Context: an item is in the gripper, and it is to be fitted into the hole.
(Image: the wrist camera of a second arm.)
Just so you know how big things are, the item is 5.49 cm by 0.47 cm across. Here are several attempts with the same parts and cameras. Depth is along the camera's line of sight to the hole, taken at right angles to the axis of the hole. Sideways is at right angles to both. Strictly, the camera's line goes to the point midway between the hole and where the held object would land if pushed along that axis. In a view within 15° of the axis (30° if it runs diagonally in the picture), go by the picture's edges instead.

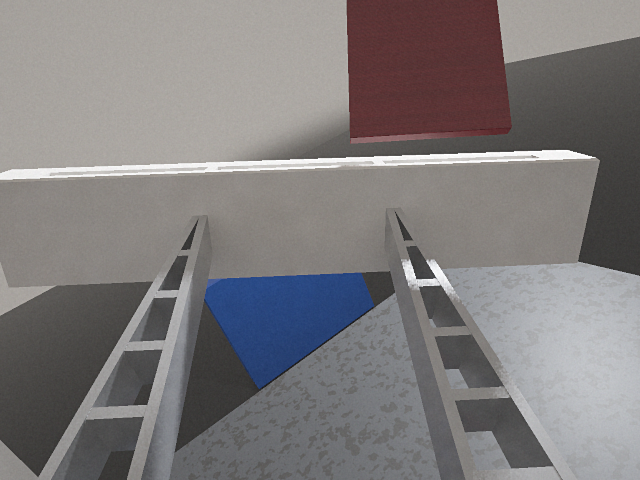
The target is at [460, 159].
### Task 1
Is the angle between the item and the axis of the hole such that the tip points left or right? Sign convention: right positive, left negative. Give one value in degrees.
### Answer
8
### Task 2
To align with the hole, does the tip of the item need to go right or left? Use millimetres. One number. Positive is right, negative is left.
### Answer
11.8
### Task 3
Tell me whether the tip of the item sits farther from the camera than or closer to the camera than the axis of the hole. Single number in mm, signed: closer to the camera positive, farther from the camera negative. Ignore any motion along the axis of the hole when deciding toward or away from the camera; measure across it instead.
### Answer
5.1
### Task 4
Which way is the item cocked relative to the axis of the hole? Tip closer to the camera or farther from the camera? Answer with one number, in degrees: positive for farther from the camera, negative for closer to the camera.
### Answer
-33

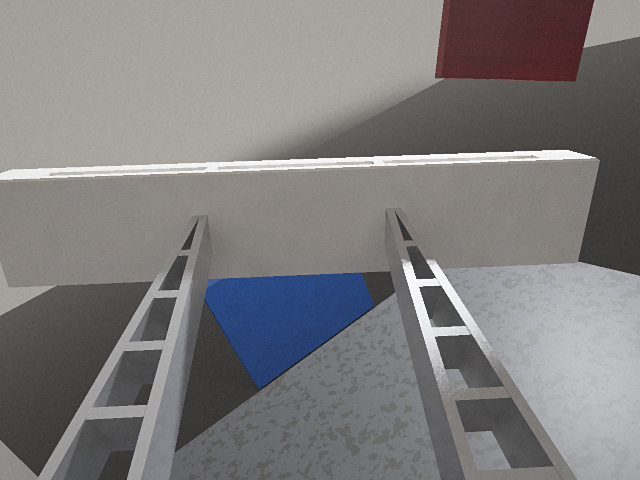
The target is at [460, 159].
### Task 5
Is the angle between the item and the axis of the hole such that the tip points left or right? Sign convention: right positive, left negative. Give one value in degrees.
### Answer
-3
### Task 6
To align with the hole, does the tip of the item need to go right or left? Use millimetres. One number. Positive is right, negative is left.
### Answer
-12.6
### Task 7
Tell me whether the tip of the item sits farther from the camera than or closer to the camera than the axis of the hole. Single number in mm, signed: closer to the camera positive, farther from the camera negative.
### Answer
-16.5

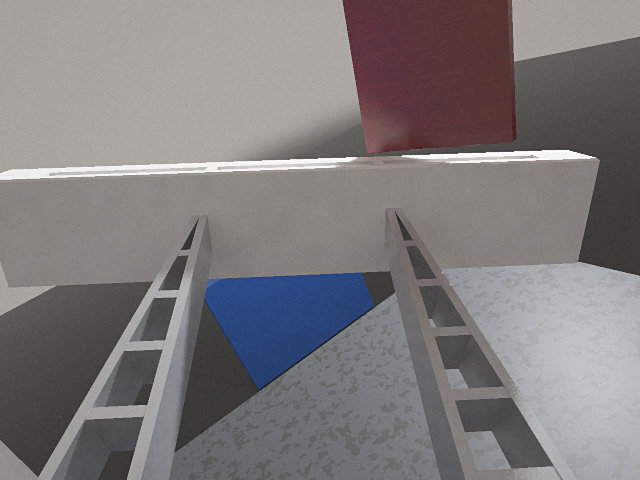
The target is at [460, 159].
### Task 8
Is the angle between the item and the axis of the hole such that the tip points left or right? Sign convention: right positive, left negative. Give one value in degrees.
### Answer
10
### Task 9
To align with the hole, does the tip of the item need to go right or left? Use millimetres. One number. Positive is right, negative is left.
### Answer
9.5
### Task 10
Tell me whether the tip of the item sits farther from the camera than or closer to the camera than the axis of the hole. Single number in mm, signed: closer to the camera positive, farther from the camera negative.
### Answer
-0.4

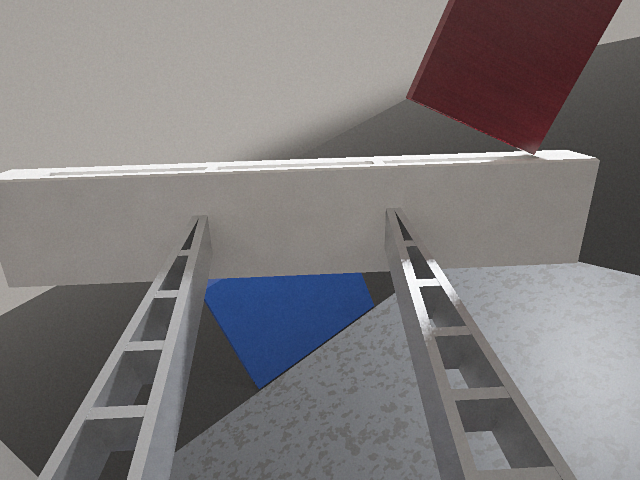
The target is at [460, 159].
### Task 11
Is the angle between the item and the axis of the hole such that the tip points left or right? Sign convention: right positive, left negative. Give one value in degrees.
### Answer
-22
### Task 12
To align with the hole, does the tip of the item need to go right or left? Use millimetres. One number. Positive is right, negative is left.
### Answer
-3.1
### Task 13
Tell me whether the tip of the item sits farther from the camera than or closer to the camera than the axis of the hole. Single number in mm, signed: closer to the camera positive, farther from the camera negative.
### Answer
-1.4
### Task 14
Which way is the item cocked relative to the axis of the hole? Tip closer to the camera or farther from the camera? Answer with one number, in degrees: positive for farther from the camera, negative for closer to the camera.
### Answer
-9

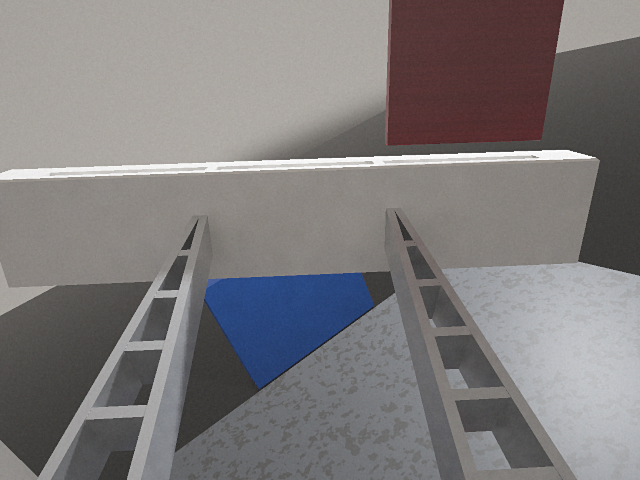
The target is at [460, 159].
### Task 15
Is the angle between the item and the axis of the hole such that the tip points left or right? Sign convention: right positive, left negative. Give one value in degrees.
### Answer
0
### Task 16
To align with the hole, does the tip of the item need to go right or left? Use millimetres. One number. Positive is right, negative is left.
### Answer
0.0
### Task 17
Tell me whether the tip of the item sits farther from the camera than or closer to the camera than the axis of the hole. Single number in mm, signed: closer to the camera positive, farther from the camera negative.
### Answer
0.0
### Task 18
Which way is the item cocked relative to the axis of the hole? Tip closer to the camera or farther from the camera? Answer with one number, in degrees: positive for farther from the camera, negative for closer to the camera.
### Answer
0

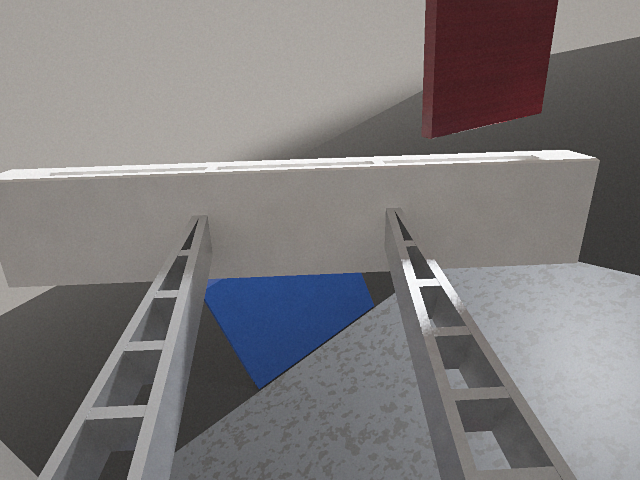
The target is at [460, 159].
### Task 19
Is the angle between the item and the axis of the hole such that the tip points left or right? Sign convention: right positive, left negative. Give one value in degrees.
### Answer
1
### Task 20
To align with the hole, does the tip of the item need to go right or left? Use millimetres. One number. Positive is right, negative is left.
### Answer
-7.0
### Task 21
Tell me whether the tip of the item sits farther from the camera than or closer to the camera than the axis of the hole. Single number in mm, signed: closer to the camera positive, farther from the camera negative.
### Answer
-4.3
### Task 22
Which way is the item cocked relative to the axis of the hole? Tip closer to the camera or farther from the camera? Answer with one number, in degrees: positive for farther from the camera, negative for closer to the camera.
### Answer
6

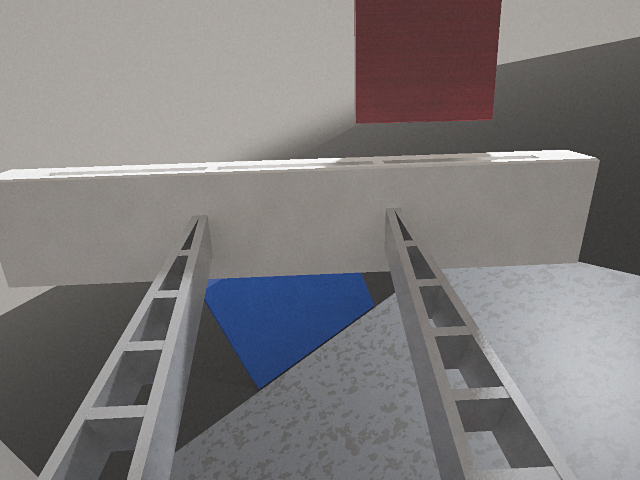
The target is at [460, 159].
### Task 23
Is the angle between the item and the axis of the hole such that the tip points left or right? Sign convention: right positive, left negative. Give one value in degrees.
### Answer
2
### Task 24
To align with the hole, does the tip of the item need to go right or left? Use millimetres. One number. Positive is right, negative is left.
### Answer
15.0
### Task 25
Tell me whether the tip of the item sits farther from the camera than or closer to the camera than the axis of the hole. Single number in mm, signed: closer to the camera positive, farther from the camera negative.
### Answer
-19.8
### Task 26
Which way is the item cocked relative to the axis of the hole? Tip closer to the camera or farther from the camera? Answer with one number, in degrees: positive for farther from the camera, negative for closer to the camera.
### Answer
-6

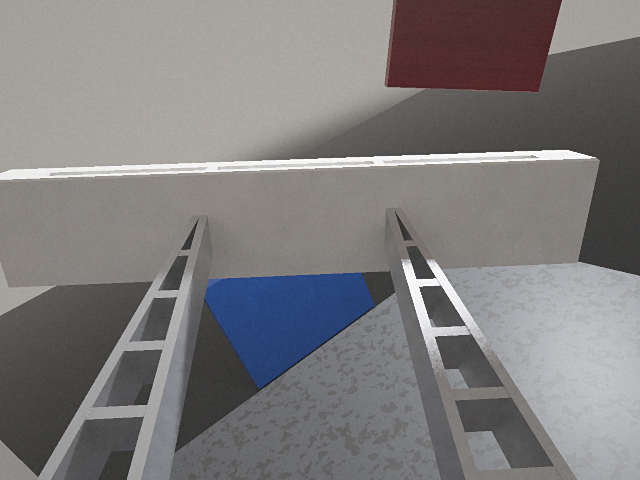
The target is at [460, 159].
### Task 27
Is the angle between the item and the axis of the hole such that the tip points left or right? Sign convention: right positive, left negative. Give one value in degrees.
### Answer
-5
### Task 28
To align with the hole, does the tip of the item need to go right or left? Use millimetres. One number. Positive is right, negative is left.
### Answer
2.0
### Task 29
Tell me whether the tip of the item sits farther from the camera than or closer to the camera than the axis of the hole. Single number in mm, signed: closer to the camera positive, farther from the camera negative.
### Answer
-6.1
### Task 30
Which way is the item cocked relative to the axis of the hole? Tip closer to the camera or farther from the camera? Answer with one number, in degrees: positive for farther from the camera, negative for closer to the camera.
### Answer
4
